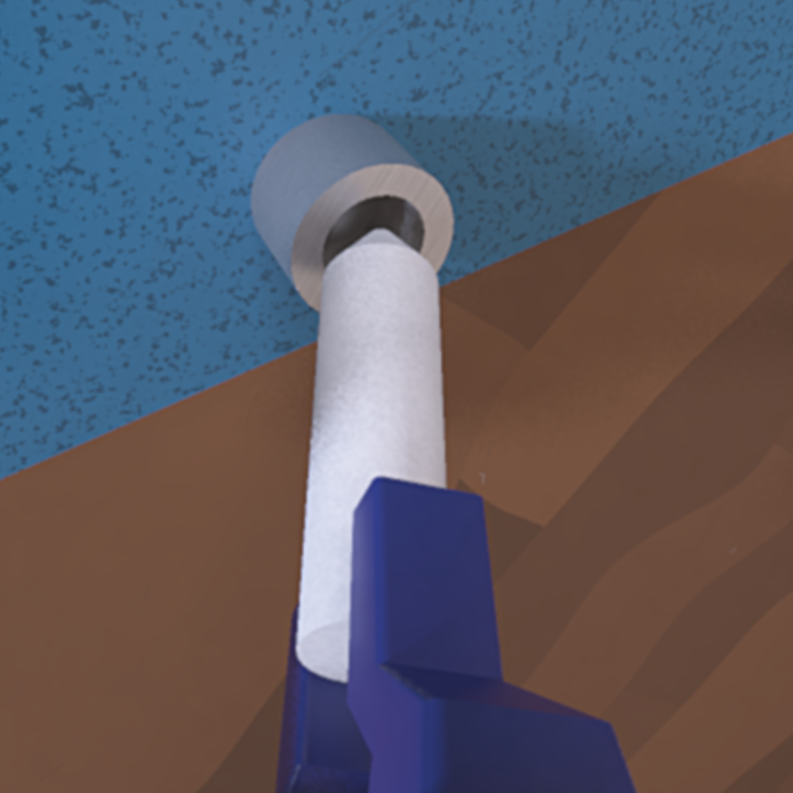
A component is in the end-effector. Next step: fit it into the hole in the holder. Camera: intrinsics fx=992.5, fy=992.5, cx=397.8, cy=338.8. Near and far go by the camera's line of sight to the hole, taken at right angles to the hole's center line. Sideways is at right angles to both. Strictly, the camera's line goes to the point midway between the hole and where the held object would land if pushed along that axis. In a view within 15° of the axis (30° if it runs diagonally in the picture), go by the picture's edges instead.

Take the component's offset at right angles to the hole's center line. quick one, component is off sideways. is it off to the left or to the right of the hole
to the right
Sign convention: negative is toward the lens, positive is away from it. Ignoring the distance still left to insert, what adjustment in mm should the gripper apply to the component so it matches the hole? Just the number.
1.1
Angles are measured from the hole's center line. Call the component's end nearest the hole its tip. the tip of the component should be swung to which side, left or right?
left
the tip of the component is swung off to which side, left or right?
right
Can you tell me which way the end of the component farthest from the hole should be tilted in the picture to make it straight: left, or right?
Right
